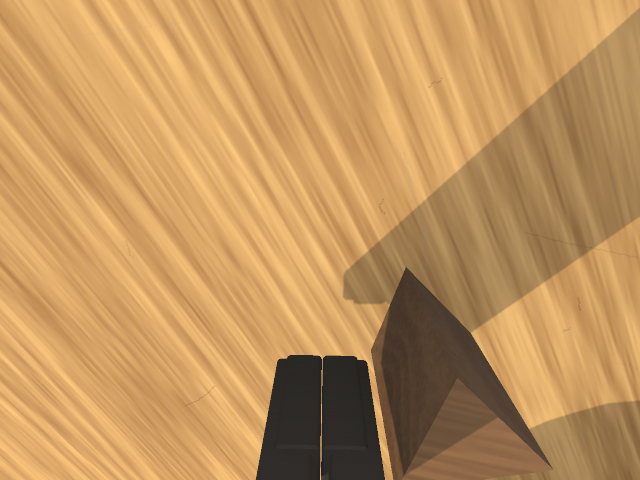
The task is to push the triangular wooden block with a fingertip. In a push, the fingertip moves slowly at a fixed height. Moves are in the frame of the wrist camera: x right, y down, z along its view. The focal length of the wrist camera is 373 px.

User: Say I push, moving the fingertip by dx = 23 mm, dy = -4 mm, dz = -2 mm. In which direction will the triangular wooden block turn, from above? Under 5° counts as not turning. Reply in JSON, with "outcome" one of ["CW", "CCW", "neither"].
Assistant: {"outcome": "CCW"}

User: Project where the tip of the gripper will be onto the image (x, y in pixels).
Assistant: [406, 360]
